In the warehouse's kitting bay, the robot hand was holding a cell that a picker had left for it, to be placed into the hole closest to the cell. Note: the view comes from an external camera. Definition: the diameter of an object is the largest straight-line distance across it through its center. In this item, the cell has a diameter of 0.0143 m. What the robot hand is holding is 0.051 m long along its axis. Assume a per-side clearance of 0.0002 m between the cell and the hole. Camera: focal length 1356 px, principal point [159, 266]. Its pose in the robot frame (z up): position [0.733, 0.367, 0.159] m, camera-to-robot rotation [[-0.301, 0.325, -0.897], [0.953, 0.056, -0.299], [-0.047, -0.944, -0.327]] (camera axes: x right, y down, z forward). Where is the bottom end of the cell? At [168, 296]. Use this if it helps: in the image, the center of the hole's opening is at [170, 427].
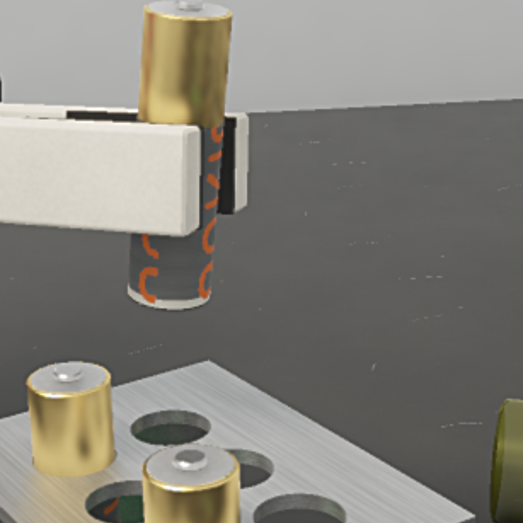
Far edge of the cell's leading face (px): [167, 280]
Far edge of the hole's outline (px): [169, 410]
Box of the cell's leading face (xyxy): [127, 280, 209, 312]
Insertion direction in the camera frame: [0.05, 0.94, 0.33]
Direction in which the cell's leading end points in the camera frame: [-0.06, 0.93, 0.37]
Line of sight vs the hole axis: 64 degrees
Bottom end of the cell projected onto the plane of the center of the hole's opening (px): [174, 429]
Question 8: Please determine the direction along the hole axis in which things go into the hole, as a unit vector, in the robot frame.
[0.00, 0.00, -1.00]
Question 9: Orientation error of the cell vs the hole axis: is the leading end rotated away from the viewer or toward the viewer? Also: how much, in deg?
2 degrees away
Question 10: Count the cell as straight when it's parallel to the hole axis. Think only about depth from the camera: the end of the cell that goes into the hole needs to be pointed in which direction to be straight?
Toward the camera
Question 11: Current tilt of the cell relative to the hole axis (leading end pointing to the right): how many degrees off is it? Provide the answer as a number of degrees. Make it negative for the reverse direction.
-6
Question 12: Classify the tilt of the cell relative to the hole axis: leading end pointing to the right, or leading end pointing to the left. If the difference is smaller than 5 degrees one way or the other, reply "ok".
Left
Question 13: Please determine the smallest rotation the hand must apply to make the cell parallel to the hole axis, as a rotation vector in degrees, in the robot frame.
[7, 0, 0]
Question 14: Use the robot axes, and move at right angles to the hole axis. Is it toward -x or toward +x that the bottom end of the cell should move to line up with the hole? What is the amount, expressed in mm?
1 mm -x
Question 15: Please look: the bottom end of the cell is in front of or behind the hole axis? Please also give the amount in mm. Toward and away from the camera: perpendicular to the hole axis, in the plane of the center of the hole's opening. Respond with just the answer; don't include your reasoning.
1 mm in front
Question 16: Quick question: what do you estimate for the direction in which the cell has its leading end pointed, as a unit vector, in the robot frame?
[-0.01, -0.12, -0.99]
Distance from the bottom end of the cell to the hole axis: 1 mm
